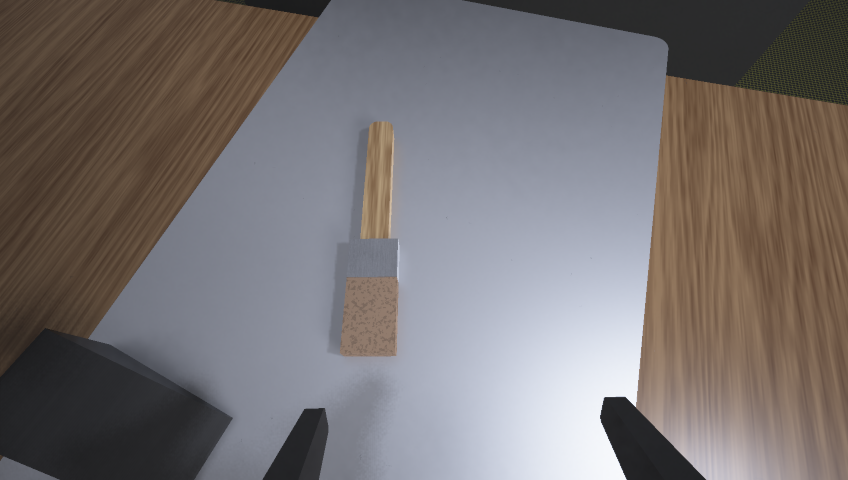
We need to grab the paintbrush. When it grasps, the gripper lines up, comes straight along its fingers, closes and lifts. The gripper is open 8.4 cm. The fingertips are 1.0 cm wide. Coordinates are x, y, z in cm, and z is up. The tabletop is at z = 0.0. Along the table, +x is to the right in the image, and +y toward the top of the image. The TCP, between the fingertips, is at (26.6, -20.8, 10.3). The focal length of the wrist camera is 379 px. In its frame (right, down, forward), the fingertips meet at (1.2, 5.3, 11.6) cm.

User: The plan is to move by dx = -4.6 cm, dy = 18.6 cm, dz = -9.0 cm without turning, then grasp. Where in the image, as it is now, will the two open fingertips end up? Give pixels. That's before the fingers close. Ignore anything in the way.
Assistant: (323, 141) and (437, 137)

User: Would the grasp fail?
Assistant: No

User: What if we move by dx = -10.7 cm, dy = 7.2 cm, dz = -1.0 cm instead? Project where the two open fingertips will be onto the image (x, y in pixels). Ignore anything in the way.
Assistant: (96, 227) and (297, 219)

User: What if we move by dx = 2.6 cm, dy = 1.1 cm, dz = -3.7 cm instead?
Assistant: (417, 389) and (624, 381)

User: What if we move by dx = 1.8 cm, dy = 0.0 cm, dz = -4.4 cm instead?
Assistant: (396, 419) and (601, 412)

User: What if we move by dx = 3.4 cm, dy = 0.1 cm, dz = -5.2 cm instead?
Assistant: (437, 417) and (634, 410)

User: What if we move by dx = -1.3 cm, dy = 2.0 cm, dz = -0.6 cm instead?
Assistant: (300, 354) and (544, 344)

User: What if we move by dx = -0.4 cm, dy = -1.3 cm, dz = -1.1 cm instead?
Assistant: (317, 463) and (583, 452)

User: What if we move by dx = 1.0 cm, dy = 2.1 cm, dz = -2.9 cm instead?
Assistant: (376, 361) and (587, 353)

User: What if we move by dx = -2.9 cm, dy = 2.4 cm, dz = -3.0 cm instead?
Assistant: (281, 353) and (488, 345)
